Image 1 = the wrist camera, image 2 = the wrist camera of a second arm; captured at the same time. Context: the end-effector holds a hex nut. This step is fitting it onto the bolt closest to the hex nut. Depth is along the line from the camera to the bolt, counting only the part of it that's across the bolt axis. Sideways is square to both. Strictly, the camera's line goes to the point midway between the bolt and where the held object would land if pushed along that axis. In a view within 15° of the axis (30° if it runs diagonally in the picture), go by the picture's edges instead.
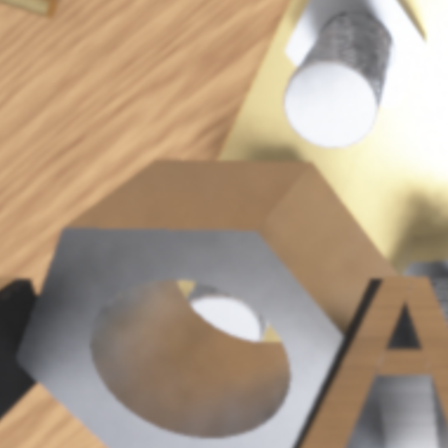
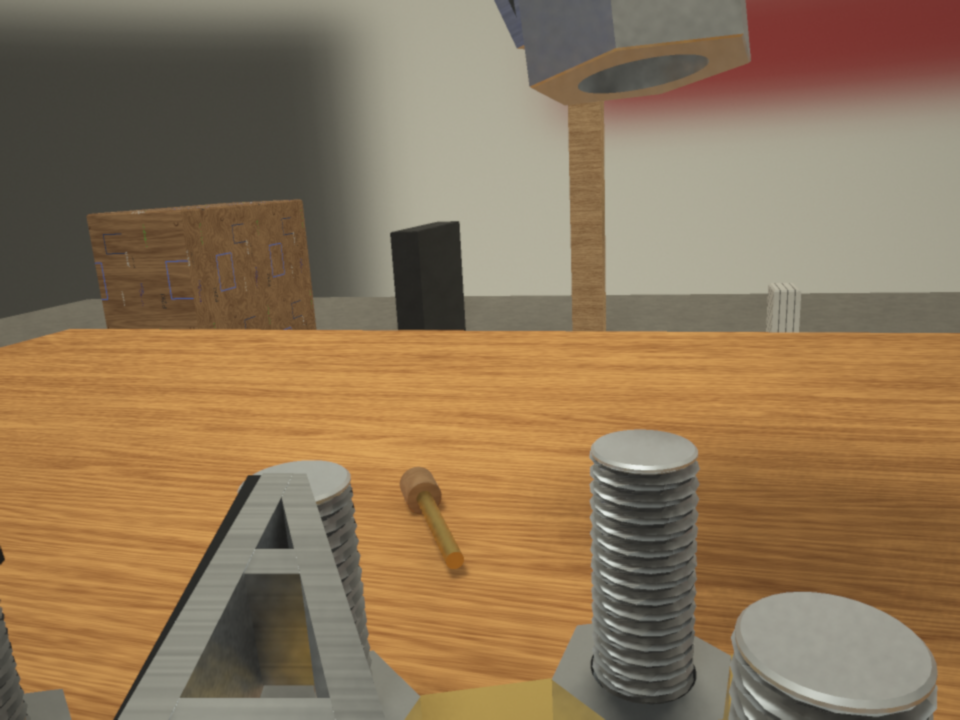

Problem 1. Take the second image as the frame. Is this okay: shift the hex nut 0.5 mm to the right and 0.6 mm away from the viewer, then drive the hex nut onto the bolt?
Not yet. Tilt the hex nut's tail end 6° to the right and 6° toward the viewer, pivoting on its leading end. Then make that move, and slide it straight on.
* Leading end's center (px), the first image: (256, 275)
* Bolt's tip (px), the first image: (331, 106)
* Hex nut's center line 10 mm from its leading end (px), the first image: (221, 323)
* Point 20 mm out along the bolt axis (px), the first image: (314, 141)
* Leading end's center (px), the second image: (642, 75)
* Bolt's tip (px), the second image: (643, 446)
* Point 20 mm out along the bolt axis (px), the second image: (644, 340)
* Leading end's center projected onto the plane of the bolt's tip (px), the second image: (640, 447)
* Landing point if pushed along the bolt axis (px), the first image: (331, 110)
